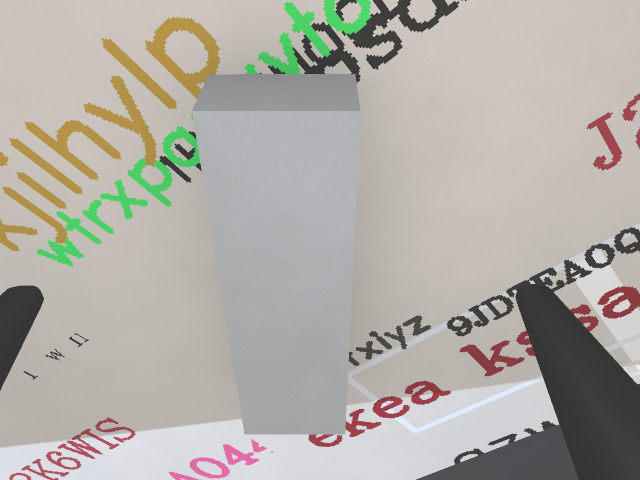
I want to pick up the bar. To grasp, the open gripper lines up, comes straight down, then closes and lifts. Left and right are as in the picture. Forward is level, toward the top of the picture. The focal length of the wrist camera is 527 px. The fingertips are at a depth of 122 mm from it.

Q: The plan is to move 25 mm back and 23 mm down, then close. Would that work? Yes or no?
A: Yes
